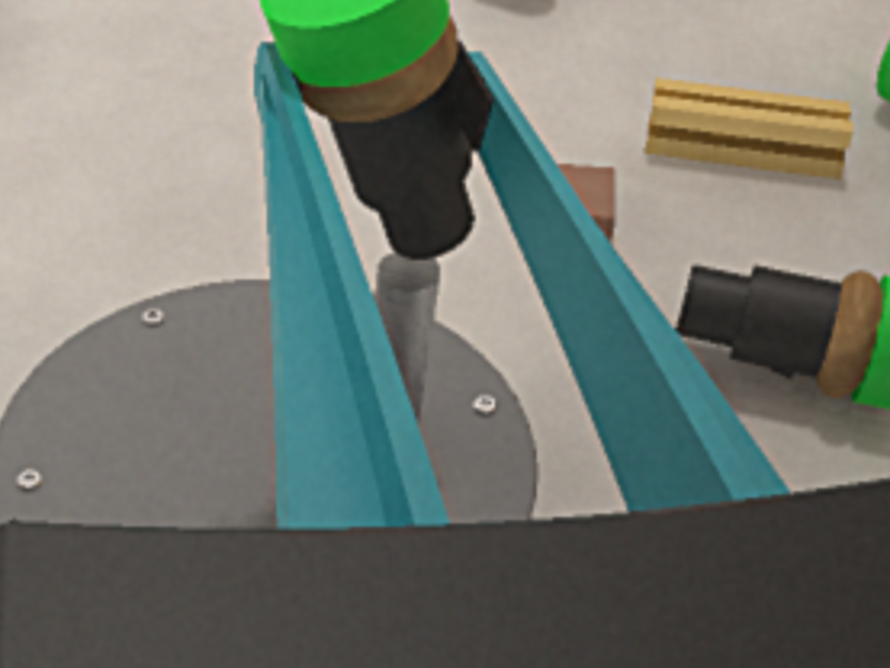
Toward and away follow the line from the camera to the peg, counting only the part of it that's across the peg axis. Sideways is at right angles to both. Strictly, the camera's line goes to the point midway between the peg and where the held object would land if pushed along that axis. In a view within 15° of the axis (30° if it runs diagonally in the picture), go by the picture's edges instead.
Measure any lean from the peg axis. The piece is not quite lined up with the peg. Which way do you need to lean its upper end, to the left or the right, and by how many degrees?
To the right, 18°

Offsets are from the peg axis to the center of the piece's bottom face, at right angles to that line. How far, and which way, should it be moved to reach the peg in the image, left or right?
3 mm left

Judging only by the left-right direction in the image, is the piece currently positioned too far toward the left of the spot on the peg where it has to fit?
No

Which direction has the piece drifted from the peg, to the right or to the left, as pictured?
It has drifted to the right.

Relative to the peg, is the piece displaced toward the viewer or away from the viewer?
Away from the viewer
